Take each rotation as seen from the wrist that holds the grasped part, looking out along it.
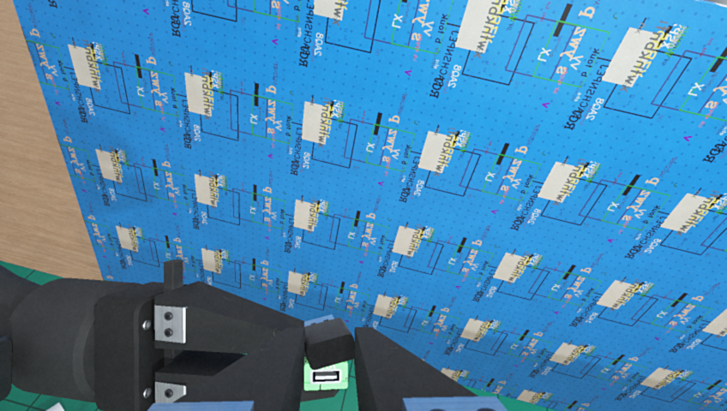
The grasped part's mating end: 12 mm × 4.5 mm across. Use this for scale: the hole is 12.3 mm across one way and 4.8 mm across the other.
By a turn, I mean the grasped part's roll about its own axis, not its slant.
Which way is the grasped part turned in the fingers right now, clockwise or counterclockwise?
Counterclockwise

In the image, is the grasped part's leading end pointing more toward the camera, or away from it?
Away
